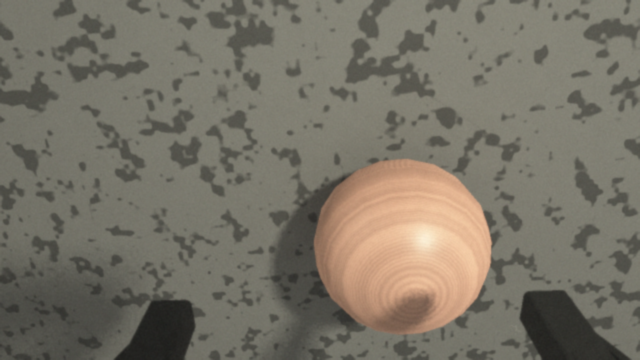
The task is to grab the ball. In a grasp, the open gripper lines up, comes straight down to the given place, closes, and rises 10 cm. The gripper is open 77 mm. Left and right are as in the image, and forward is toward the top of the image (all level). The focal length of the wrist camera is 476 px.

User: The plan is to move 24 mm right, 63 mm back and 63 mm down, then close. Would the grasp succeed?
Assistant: No.

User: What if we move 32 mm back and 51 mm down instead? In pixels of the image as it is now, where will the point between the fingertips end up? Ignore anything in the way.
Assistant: (344, 288)
